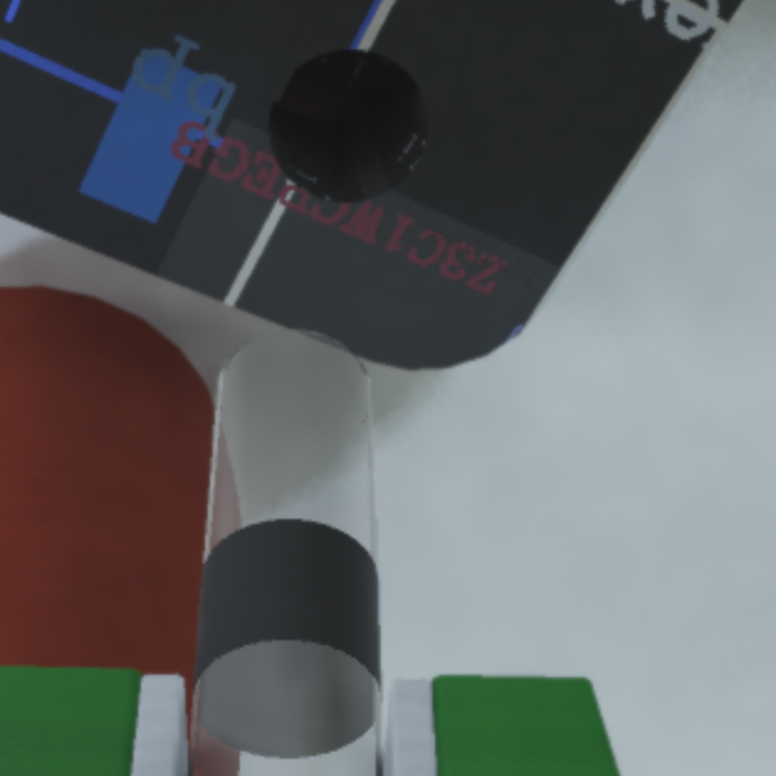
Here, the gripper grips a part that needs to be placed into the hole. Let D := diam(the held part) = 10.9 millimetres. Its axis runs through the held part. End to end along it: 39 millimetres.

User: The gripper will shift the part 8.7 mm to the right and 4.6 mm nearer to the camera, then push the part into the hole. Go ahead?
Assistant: No. Tilt the part's back end 8° to the right and 6° nearer to the camera, pivoting on its tip. Then make that move, and push it straight in.
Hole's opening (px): [349, 128]
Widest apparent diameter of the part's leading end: 139 px
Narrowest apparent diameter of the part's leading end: 107 px
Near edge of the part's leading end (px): [279, 330]
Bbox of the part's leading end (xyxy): [226, 329, 364, 436]
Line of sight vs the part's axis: 39°
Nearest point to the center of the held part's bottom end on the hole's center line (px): [402, 300]
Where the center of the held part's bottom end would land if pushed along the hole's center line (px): [260, 202]
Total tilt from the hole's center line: 10°
